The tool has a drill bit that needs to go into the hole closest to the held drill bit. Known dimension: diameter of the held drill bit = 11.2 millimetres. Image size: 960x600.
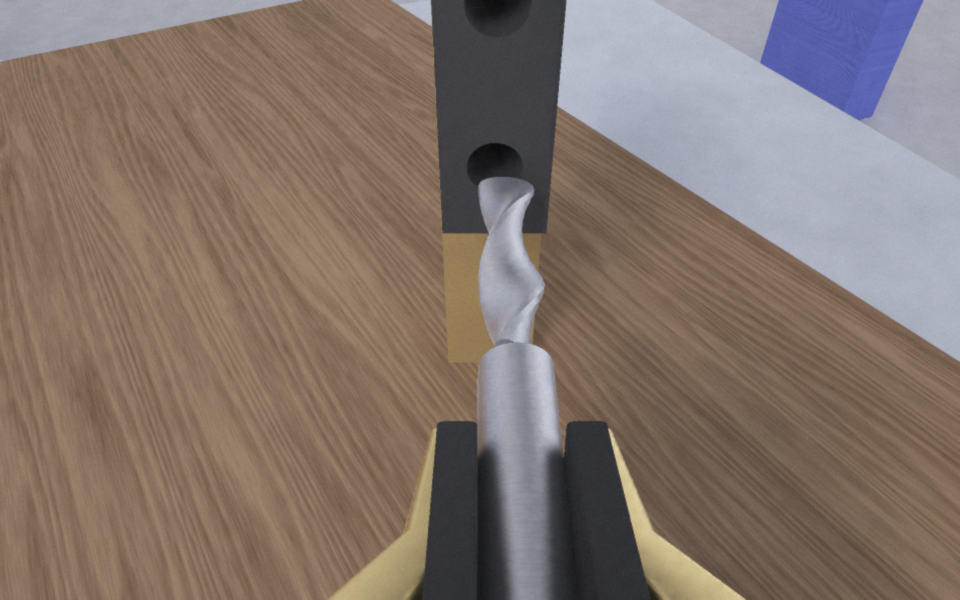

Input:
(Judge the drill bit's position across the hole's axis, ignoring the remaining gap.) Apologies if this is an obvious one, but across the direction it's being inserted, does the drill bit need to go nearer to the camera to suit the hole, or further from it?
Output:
nearer
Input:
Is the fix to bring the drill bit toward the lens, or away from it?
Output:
Toward the lens, 1.8 mm.
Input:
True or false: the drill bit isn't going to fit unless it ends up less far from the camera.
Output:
True
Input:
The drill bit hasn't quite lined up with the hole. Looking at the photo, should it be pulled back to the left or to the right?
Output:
It should be pulled back to the left.
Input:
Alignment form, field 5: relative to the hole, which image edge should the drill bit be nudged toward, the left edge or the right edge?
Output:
Left edge
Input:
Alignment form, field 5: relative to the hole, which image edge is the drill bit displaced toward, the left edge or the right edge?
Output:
Right edge
